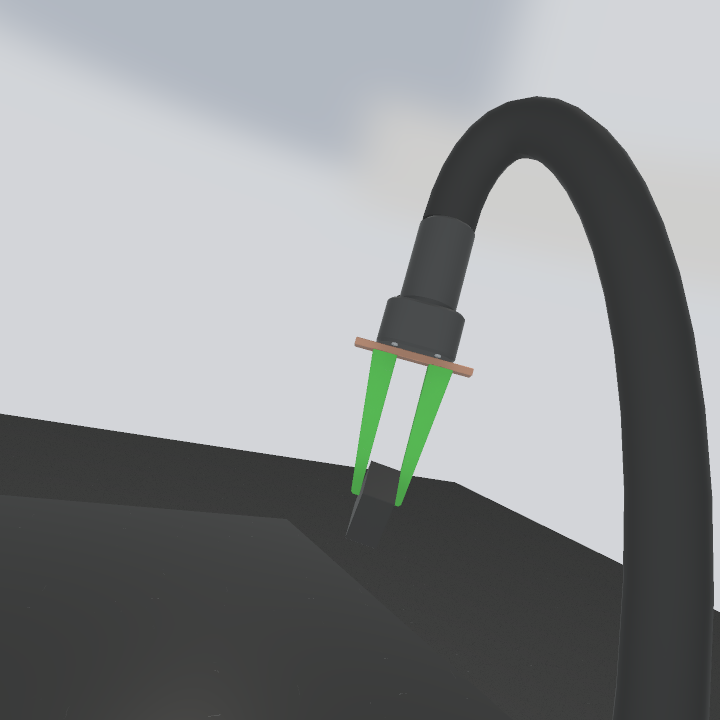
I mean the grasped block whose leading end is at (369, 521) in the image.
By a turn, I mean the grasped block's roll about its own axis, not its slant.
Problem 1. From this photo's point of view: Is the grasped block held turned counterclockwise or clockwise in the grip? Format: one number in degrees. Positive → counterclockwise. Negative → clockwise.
-5
